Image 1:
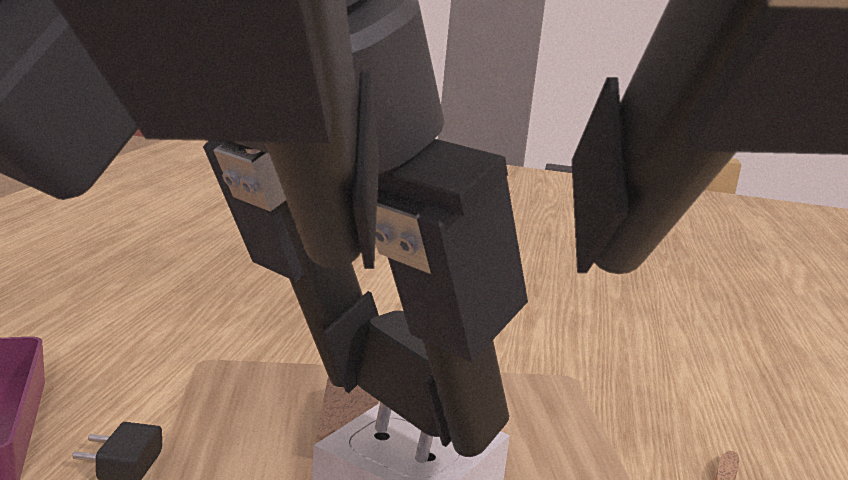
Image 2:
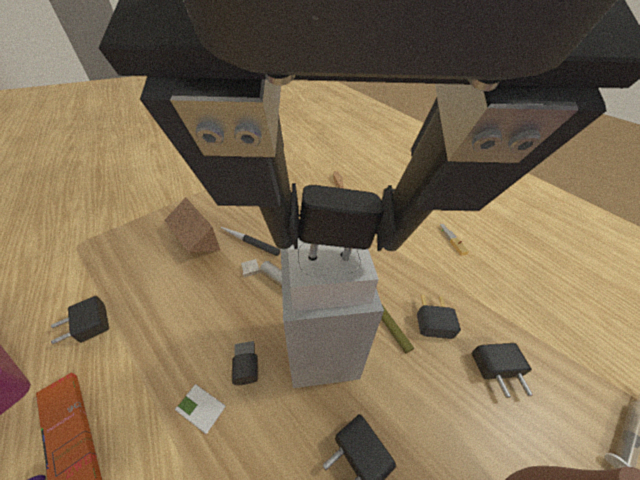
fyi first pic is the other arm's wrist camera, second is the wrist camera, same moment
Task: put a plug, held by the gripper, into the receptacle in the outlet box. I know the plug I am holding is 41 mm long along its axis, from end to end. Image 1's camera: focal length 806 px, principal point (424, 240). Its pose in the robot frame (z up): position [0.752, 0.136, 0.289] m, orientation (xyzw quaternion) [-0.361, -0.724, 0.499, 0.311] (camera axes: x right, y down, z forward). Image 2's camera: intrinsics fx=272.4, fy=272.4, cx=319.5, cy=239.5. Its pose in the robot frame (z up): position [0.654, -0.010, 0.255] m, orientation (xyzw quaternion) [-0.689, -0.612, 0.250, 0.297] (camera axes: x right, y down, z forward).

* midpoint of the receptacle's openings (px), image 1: (404, 446)
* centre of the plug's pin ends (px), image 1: (400, 444)
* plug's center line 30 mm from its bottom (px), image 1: (417, 368)
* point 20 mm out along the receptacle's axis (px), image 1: (409, 393)
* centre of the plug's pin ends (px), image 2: (328, 257)
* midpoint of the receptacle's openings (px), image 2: (328, 256)
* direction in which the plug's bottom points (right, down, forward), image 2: [-0.14, 0.72, 0.68]
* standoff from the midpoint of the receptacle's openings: 1.5 mm
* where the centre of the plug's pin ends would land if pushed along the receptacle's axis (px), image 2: (328, 259)
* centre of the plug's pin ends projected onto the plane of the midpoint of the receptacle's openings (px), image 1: (400, 448)
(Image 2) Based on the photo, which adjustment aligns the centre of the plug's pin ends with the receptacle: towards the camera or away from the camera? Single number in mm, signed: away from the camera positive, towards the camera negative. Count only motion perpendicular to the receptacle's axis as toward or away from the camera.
2.2
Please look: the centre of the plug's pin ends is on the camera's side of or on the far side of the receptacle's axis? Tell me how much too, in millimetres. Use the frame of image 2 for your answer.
camera's side, 2.2 mm
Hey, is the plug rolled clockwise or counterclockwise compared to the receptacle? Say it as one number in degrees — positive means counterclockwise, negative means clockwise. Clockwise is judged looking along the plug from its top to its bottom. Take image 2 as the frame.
-8
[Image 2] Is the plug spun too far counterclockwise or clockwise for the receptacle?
Clockwise
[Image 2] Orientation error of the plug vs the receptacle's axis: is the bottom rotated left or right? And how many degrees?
left, 7°
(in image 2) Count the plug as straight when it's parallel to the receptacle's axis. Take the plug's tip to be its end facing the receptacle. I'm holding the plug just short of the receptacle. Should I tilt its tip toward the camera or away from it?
Away from the camera.
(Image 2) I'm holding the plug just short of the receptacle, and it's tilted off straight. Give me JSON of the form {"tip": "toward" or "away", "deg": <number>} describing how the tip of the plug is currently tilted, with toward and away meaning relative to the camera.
{"tip": "toward", "deg": 2}
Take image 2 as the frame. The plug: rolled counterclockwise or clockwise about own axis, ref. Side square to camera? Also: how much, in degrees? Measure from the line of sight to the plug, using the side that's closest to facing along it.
counterclockwise, 11°
